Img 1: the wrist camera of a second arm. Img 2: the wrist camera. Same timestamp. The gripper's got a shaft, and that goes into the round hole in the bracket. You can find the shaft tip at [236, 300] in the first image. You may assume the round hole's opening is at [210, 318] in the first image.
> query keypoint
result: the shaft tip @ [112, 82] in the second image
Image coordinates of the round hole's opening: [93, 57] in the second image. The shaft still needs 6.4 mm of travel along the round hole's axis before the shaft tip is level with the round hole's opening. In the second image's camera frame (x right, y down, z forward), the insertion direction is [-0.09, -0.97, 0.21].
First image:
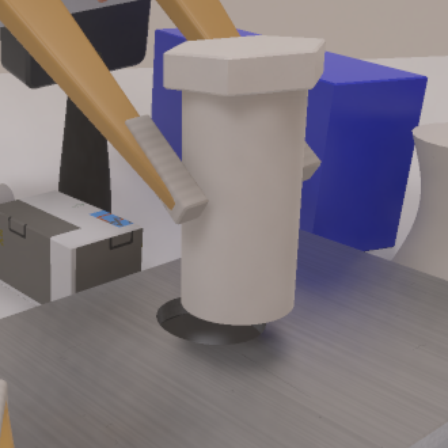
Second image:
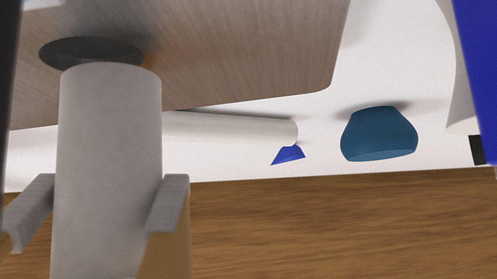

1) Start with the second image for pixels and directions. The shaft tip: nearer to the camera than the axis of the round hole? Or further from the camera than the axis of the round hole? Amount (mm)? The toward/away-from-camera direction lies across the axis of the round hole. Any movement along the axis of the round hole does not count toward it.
Further, 4 mm
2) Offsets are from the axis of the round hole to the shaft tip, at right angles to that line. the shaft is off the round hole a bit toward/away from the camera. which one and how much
away, 4 mm
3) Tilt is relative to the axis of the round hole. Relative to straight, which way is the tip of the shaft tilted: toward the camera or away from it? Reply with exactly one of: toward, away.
away
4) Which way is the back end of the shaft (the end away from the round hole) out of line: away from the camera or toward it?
Toward it
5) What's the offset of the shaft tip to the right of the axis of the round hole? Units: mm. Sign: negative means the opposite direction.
5
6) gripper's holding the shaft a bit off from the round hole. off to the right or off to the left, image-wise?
to the right
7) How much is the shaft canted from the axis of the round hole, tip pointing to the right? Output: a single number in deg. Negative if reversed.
3
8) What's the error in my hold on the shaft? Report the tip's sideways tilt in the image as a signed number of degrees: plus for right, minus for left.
3°
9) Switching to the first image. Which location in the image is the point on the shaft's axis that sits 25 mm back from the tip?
[239, 210]
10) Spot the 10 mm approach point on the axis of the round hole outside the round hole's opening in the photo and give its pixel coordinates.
[213, 285]
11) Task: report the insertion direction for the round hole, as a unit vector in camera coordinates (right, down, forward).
[0.01, 0.89, 0.45]
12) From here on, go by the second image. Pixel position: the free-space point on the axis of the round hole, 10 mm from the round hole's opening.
[93, 89]
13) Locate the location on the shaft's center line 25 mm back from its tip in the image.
[111, 162]
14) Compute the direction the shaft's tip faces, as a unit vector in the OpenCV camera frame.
[-0.06, -0.96, 0.27]
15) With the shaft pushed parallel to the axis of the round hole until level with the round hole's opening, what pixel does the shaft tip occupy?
[112, 63]
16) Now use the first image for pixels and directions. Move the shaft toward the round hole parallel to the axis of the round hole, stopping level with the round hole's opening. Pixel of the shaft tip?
[234, 322]
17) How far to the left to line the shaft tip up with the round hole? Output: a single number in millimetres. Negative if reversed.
6
